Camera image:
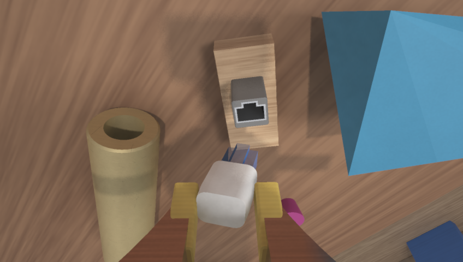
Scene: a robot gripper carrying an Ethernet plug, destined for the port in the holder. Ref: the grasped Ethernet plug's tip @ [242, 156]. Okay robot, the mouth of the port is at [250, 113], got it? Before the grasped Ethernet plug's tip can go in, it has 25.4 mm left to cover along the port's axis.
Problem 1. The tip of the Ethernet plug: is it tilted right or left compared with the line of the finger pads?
right

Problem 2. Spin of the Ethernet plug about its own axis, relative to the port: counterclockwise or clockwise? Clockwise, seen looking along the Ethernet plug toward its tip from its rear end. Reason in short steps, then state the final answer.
Across its tip, its midline runs from [228, 153] to [257, 158]
Matched to the port, that would run from [228, 155] to [257, 156]
So it's rolled about 8° clockwise
Answer: clockwise

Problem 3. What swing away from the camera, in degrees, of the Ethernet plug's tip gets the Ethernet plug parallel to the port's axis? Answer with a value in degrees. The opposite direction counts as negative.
-16

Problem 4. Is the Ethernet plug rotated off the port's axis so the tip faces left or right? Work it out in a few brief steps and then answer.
Tip at [242, 156]
30 mm back along its center line: [223, 203]
If it were straight, that would be at [246, 222]
The difference has a component of 21.3 px left
At about 3.22 px/mm, that's 21.3 / 3.22 = 6.6 mm
Its rear end leans asin(6.6 / 30) = 13° that way, so its tip points right
Answer: right

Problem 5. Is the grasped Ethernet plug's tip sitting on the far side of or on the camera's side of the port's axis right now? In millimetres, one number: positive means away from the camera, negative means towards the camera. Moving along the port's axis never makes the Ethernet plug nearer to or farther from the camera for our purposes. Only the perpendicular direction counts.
1.6

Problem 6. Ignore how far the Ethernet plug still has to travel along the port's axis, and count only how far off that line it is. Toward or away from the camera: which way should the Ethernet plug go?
Toward the camera
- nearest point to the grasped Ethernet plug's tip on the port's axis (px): [254, 152]
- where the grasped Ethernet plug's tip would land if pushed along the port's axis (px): [240, 117]
